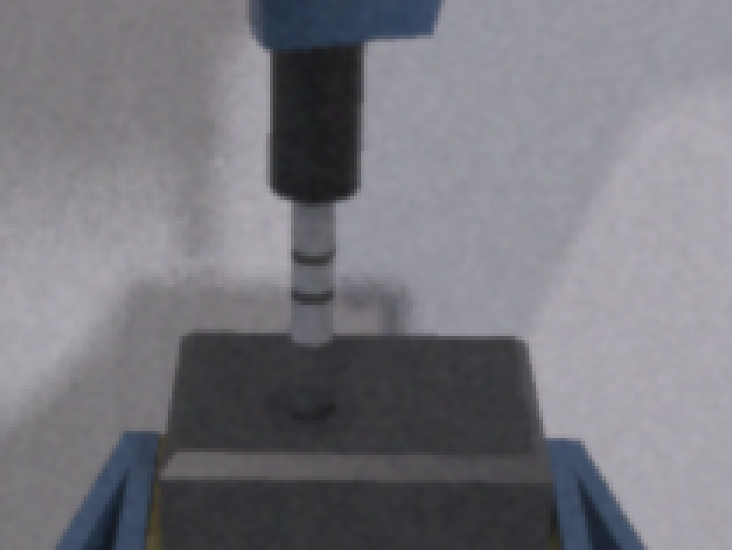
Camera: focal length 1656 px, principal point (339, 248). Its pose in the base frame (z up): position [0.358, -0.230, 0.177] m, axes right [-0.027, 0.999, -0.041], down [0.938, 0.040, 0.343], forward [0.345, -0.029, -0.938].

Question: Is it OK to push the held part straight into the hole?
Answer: Yes. It's lined up and straight, so guide it straight in.
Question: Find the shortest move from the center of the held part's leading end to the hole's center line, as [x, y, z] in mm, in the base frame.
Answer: [0.0, 0.1, 0.0]
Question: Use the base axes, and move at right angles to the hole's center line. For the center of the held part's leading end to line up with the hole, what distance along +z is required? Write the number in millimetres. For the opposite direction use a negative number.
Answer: 0
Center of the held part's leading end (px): (311, 339)
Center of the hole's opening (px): (311, 407)
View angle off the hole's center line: 56.3 deg
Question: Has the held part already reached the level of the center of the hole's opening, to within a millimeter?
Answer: No
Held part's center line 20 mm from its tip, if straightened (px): (314, 112)
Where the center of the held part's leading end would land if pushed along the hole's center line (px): (310, 408)
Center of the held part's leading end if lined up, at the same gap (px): (312, 338)
